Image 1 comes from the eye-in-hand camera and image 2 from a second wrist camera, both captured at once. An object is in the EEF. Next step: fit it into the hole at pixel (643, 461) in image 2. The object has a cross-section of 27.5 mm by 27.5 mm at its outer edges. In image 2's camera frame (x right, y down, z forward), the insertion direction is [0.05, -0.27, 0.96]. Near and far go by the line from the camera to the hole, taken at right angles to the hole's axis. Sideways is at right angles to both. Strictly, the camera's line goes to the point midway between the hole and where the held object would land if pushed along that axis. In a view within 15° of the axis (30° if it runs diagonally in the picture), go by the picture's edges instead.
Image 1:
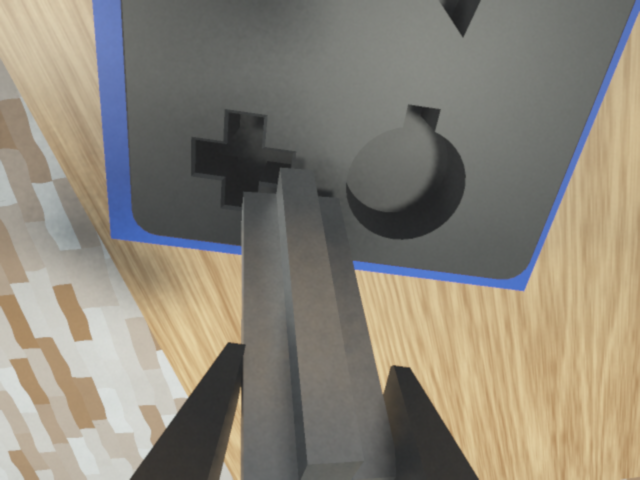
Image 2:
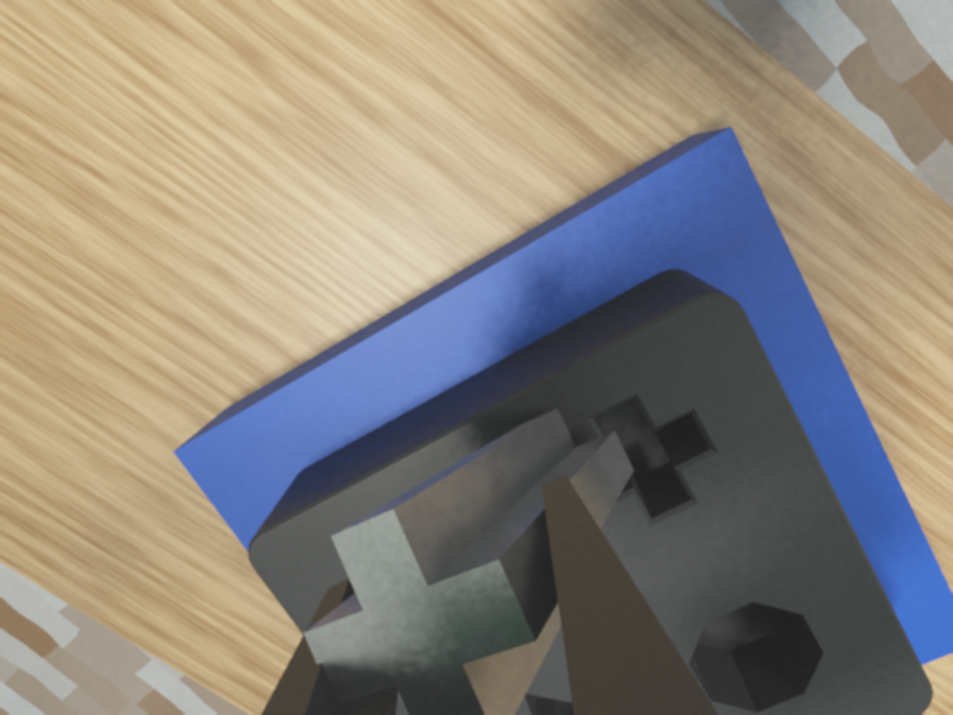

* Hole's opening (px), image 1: x=242, y=164
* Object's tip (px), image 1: x=290, y=206
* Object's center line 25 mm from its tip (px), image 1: x=297, y=271
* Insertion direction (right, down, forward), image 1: [0.01, -0.45, 0.89]
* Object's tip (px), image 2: x=566, y=474
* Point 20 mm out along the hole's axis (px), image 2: x=662, y=504
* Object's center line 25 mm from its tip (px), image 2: x=535, y=507
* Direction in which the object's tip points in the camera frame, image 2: [0.35, -0.08, 0.93]
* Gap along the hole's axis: 7 mm
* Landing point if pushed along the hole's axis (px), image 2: x=564, y=461
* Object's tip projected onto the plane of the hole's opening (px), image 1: x=291, y=198

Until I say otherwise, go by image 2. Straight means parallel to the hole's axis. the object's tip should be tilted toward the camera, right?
yes

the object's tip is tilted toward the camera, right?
no

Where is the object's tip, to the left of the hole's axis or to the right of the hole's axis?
Left

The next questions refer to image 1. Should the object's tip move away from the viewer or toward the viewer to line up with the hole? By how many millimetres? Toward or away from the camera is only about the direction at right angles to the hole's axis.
5 mm toward

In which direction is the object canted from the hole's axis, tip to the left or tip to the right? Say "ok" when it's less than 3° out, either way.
Left

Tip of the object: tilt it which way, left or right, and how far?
14° to the right
